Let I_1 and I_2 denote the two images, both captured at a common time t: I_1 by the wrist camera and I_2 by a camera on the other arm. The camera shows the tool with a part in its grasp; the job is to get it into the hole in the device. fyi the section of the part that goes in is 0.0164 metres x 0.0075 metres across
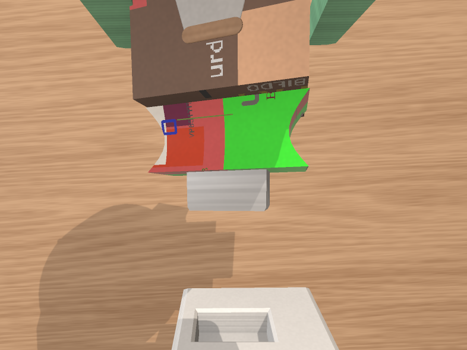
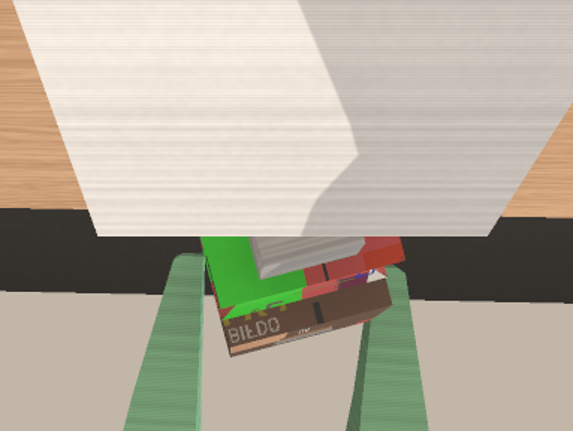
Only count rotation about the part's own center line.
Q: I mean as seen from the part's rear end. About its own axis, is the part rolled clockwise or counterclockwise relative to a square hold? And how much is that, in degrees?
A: 18.1° clockwise
